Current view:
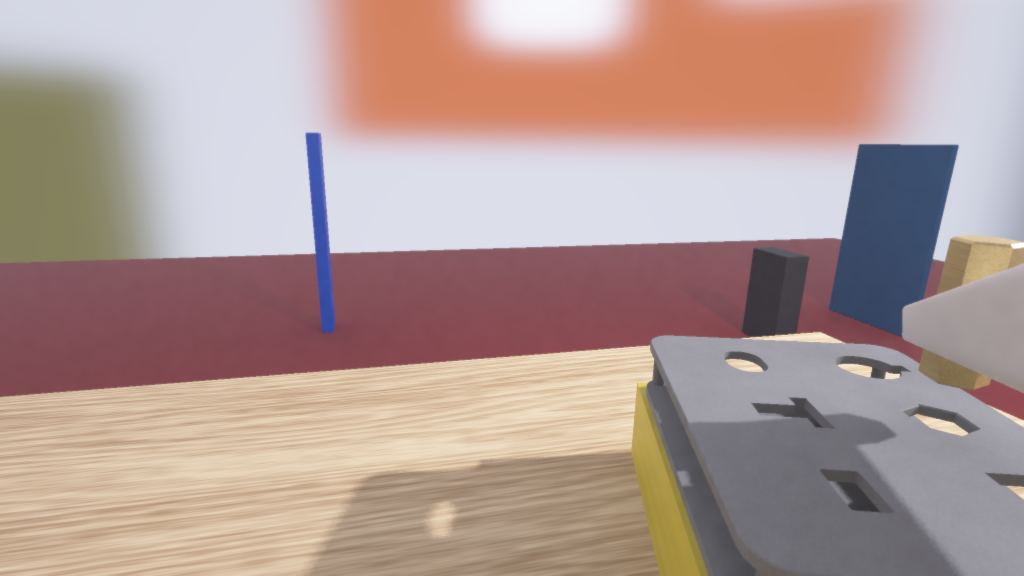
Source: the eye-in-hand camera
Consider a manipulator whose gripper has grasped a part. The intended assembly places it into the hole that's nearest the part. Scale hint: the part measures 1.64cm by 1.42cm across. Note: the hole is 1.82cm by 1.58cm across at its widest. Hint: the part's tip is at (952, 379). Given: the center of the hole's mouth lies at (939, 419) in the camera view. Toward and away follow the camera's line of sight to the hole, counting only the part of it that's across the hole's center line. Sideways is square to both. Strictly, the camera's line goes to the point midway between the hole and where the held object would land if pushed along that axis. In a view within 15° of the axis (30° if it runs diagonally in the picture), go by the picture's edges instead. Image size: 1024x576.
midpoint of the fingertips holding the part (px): (949, 324)
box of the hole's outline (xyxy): [904, 405, 976, 434]
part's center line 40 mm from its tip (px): (987, 245)
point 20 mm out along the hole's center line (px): (955, 357)
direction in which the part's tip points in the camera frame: [-0.02, 0.96, 0.27]
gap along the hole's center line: 13.3 mm
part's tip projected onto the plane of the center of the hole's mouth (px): (941, 419)
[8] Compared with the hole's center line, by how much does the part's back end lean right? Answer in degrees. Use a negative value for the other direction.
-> 0.3
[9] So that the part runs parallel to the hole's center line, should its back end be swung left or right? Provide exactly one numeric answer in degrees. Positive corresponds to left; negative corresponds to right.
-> 0.3
